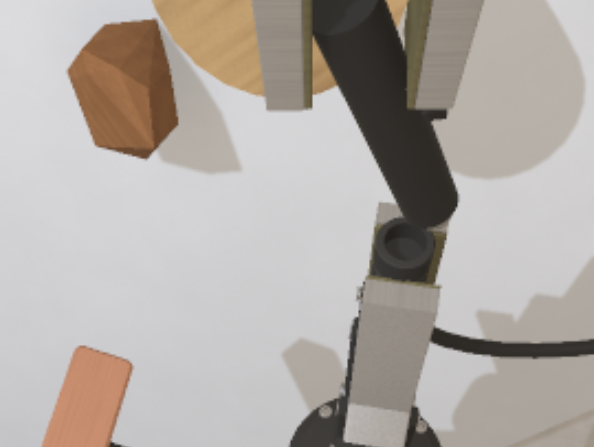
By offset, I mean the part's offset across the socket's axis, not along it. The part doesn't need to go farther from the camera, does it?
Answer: No, it doesn't.

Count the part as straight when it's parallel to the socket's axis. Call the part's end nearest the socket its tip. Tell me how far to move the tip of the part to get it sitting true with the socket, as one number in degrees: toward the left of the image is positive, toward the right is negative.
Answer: 21°

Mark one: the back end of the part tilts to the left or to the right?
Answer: left

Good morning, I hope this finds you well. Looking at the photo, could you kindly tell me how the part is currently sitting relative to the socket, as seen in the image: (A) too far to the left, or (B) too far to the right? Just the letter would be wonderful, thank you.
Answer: B

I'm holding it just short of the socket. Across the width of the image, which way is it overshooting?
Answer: To the right.

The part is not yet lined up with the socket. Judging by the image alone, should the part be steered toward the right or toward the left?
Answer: Toward the left
